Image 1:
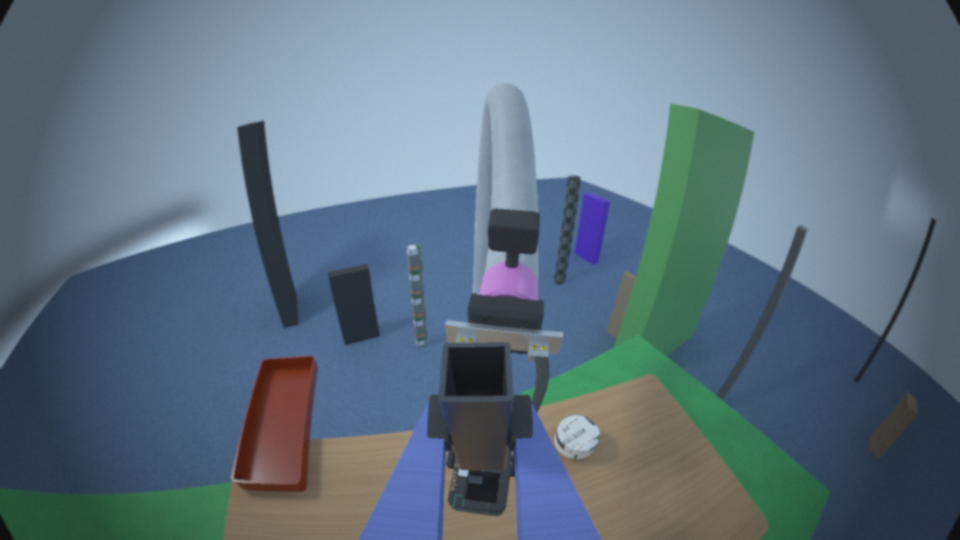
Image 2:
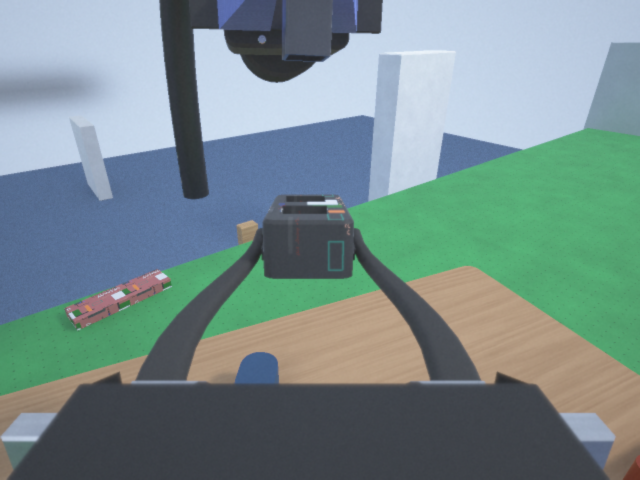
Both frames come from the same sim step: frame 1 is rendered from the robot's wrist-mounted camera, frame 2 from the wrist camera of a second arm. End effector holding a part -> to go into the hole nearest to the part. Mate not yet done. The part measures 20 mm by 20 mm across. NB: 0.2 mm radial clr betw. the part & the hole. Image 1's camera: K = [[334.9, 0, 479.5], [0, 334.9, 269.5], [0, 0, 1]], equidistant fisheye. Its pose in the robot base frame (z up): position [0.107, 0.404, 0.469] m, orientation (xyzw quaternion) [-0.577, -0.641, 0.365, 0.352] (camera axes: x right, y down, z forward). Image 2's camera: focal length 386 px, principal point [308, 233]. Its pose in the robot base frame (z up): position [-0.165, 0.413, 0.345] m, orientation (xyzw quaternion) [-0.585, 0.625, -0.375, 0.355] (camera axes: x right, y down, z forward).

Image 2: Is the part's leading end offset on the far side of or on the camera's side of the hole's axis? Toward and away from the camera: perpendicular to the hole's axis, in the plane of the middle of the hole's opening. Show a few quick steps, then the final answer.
Tip at [305, 58], hole at [305, 198]
Gap along the axis ≈ 65.7 mm
Pushed straight in, it lands at [305, 200]
Its miss has a component of 1.6 px towards the camera
Scale that way ≈ 0.3 px/mm
Offset = 1.6 / 0.3 = 5.3 mm
Answer: camera's side
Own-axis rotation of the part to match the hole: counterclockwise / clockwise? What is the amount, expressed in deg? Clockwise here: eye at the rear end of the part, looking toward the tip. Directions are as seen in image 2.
clockwise, 9 degrees
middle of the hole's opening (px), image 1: [482, 486]
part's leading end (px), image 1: [482, 449]
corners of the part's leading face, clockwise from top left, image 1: [460, 429], [504, 429], [505, 469], [459, 470]
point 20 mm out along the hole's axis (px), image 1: [481, 480]
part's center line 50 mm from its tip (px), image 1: [478, 399]
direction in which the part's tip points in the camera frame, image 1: [0.03, 0.77, 0.64]
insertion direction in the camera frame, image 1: [0.01, 0.73, 0.68]
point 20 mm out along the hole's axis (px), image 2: [305, 158]
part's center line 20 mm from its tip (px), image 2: [306, 9]
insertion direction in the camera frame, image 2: [0.00, 0.97, 0.24]
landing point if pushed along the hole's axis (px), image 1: [482, 478]
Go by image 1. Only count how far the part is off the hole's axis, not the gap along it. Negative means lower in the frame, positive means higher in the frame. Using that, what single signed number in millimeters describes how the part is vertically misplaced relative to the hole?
+5.4 mm
